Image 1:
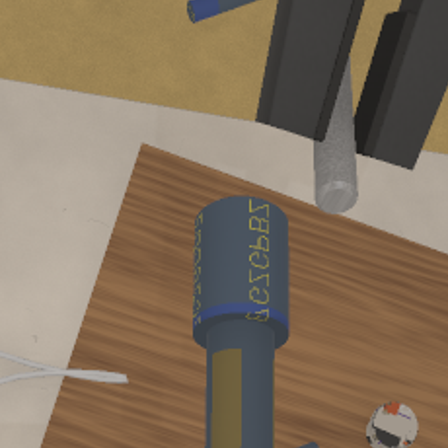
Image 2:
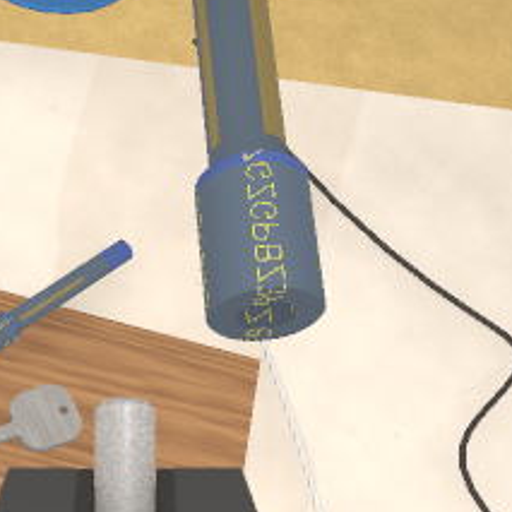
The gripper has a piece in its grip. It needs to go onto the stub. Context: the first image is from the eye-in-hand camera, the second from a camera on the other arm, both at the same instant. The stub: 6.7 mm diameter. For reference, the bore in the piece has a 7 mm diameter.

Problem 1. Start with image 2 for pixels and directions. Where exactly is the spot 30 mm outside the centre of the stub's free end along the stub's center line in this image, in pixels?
(124, 156)
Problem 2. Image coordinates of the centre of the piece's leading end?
(265, 315)
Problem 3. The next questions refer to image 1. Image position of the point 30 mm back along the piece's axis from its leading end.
(240, 421)
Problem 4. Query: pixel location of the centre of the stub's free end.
(336, 201)
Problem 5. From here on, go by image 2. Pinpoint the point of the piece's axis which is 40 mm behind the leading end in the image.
(233, 35)
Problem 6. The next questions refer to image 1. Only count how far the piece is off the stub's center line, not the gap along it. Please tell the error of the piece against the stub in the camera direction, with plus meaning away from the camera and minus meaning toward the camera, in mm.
-7.2 mm
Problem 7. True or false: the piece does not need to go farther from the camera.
False
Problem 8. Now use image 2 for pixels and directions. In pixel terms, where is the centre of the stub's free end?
(124, 402)
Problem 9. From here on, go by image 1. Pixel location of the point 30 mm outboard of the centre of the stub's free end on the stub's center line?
(344, 366)
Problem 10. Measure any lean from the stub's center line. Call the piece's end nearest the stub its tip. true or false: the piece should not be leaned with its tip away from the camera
false
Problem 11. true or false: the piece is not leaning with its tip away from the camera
true
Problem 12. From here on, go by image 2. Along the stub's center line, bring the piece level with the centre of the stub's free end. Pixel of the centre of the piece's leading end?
(268, 401)
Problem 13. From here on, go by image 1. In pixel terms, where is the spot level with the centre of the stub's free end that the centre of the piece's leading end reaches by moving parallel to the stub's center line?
(242, 170)
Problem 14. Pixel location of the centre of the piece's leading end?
(241, 224)
